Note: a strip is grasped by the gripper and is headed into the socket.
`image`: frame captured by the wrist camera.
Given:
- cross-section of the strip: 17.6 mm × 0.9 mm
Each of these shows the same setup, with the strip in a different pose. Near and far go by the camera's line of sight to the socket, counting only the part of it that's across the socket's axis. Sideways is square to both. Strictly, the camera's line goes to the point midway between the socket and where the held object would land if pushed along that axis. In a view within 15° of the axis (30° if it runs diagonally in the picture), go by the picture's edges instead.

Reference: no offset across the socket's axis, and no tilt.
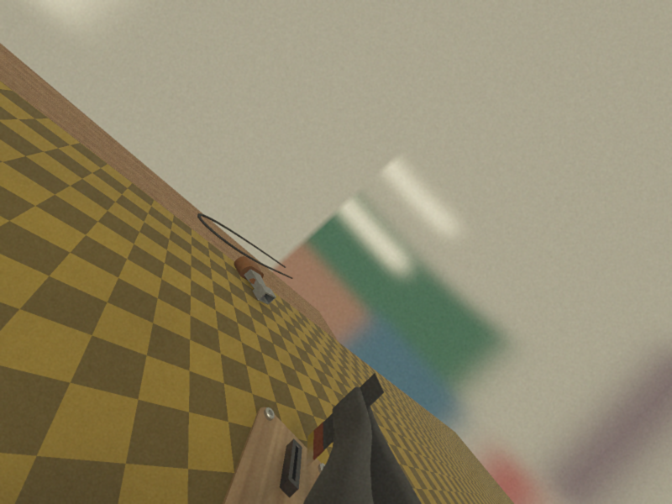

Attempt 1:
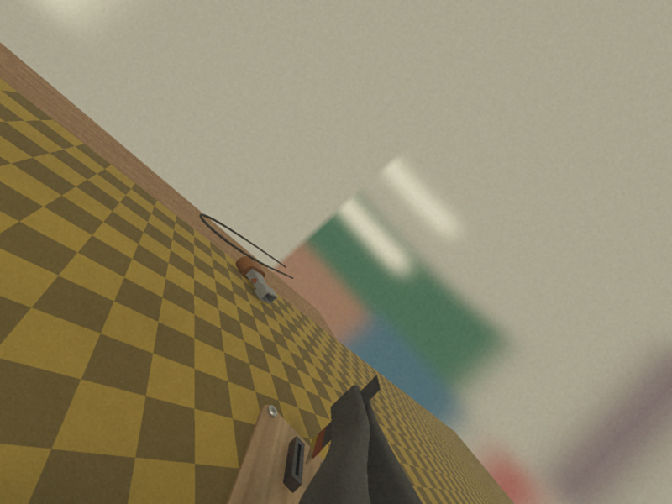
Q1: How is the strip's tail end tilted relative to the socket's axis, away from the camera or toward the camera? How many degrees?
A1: toward, 1 deg

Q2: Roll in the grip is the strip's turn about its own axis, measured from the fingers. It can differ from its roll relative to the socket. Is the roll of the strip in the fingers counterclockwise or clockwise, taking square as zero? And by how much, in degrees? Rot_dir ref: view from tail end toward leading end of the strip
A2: clockwise, 12 deg

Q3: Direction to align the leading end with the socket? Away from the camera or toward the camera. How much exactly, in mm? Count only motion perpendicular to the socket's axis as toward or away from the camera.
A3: away, 1.4 mm
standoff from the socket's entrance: 6.5 mm

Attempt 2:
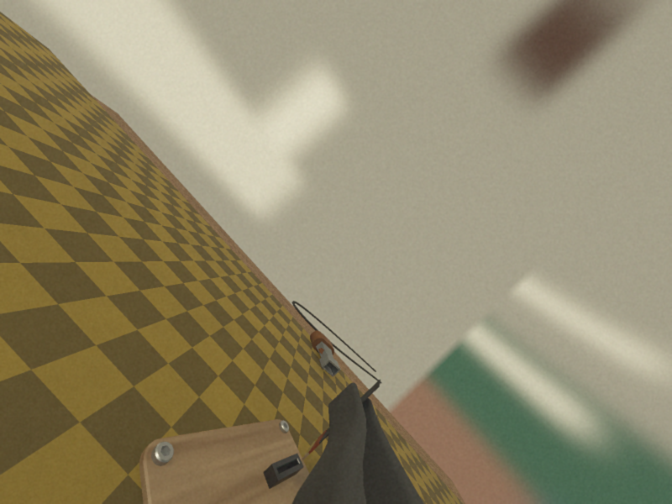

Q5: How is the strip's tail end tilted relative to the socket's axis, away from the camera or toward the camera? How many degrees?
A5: 0 deg

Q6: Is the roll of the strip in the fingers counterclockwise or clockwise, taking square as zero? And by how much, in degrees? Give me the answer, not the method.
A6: clockwise, 23 deg

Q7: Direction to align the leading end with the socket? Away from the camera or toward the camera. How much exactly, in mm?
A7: toward, 2.3 mm
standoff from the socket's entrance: 9.9 mm

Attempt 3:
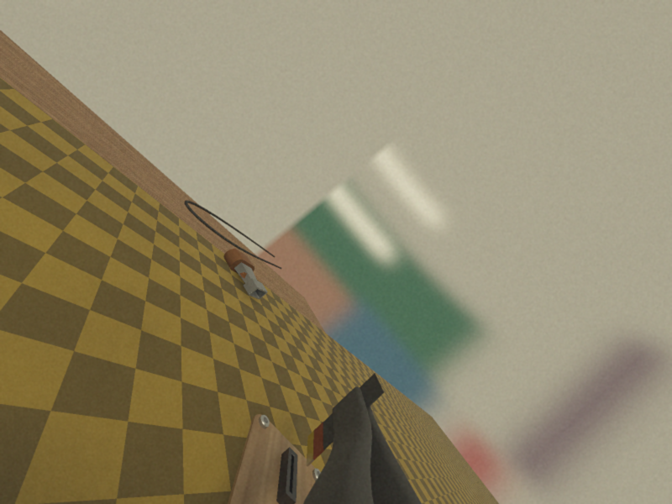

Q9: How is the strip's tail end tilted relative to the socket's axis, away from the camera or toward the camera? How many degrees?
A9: toward, 1 deg

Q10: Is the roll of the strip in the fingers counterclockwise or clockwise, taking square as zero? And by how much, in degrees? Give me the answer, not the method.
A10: 0 deg

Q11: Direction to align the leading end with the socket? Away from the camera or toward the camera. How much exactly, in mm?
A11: toward, 0.7 mm
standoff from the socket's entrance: 10.6 mm

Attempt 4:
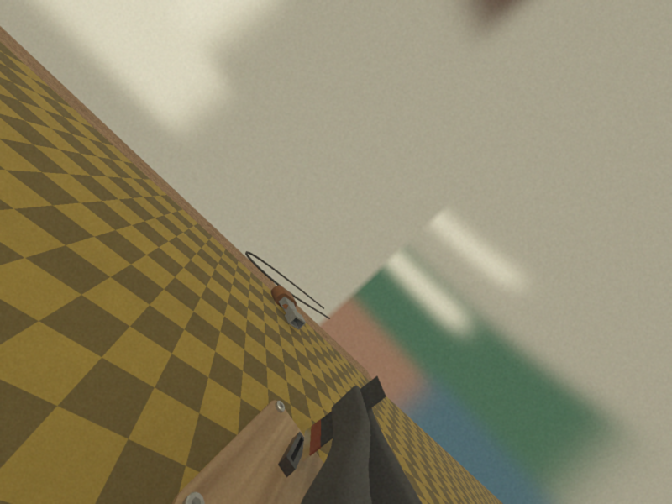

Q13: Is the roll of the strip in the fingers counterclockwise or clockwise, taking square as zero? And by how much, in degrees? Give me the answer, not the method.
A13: 0 deg

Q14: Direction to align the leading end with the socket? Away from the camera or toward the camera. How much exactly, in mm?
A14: away, 3.6 mm
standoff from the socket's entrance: 5.1 mm

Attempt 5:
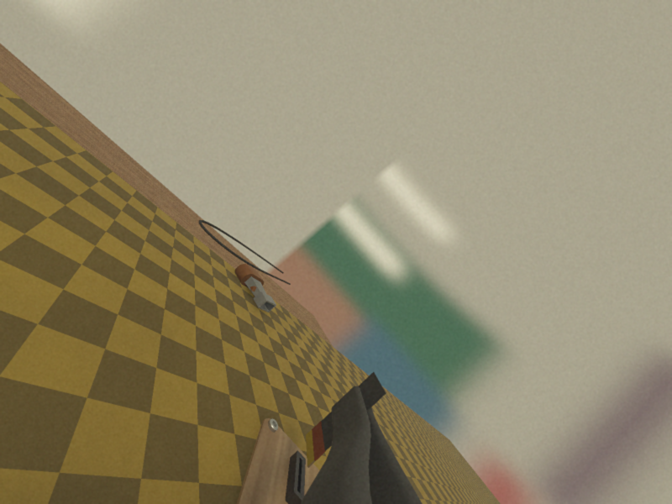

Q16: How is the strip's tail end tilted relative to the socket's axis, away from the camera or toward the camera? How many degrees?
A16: 0 deg

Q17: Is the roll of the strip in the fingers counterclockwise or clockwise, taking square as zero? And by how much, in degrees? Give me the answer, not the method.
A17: counterclockwise, 6 deg

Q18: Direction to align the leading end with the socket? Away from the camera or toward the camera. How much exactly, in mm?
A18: away, 5.7 mm
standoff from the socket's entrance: 10.6 mm
